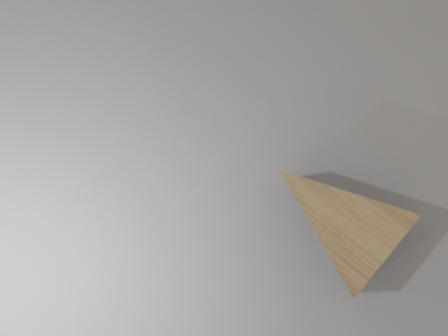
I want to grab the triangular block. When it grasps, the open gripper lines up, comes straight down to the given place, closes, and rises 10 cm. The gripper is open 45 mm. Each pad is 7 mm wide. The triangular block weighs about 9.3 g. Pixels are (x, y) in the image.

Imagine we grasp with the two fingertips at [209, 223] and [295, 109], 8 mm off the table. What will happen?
The fingers miss it, and close on air.
